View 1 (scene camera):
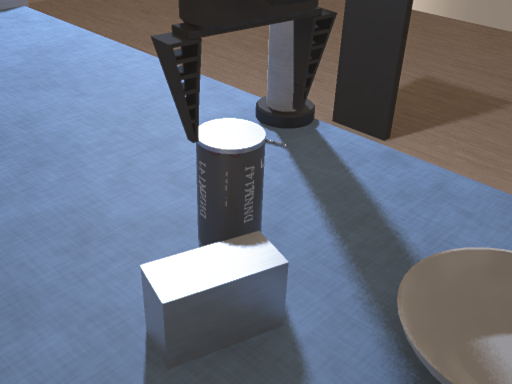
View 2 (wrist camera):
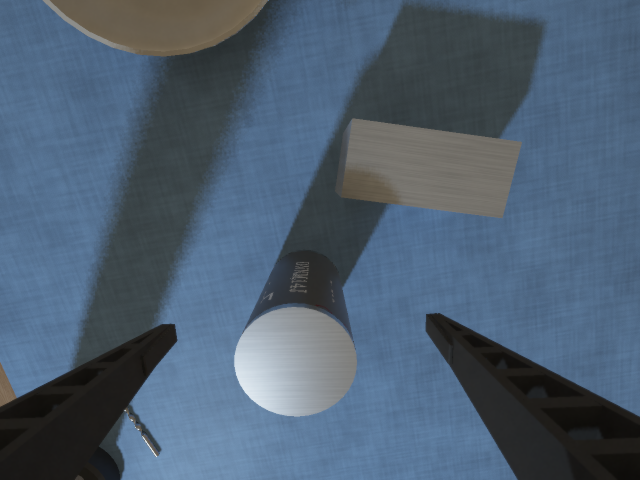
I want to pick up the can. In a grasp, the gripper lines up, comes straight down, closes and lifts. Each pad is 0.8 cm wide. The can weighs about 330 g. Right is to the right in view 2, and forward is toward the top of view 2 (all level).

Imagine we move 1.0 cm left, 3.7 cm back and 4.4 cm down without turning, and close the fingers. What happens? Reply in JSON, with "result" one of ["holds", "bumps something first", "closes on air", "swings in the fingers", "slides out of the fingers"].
{"result": "holds"}

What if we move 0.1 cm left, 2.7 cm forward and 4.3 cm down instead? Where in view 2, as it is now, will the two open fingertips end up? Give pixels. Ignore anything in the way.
(205, 248) and (400, 240)

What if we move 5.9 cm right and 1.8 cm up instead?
(310, 355) and (596, 344)
